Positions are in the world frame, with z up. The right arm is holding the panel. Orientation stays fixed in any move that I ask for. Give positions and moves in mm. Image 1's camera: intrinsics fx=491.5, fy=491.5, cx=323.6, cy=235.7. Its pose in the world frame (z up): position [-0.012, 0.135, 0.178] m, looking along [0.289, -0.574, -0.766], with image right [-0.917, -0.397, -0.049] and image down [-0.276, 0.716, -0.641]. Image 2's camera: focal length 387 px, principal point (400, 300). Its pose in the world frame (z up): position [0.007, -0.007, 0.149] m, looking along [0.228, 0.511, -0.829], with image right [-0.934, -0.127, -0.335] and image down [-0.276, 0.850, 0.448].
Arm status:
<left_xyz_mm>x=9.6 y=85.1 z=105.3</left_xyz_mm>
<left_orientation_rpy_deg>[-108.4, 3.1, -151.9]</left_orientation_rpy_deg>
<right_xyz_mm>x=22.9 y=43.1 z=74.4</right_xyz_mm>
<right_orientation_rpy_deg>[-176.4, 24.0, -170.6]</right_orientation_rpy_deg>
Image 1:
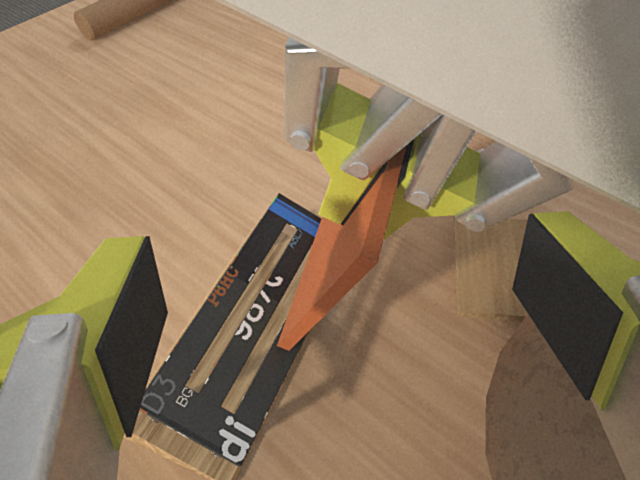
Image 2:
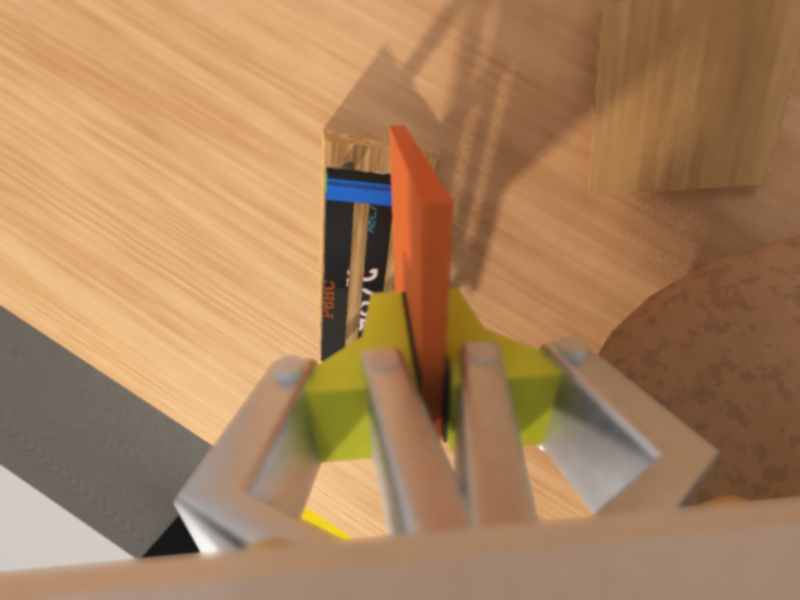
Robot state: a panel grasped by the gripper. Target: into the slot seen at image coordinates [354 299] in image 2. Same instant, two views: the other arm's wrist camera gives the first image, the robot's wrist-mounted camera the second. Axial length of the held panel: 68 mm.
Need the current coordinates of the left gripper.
x=9.6 y=85.1 z=105.3
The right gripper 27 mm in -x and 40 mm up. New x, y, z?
x=-4.1 y=43.1 z=114.4
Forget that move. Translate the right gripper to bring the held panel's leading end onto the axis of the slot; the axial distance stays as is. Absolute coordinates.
x=34.8 y=67.2 z=79.8
